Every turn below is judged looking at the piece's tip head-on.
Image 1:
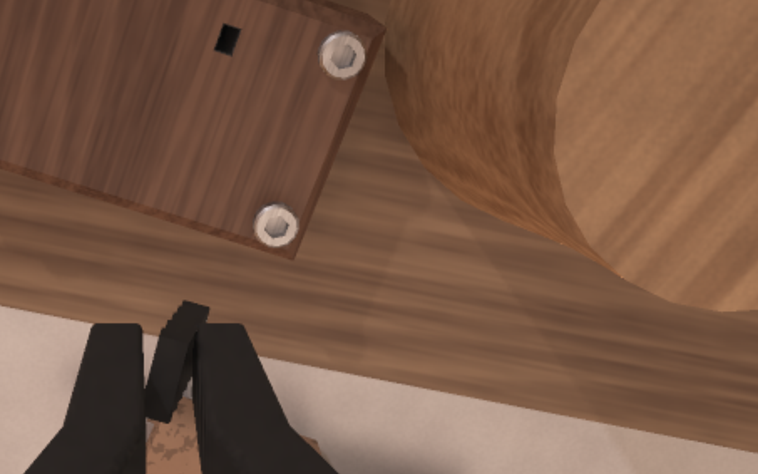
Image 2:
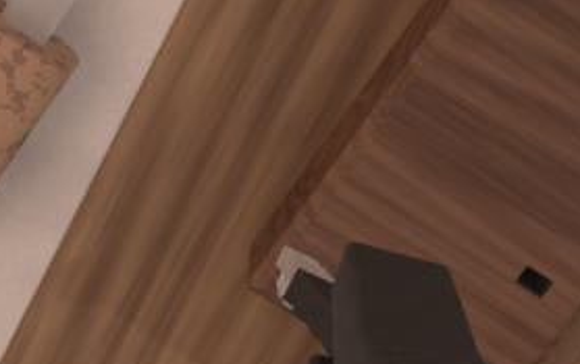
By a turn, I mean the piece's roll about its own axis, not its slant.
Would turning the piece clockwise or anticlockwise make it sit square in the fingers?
clockwise
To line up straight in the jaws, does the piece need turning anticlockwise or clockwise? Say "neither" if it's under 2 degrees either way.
clockwise
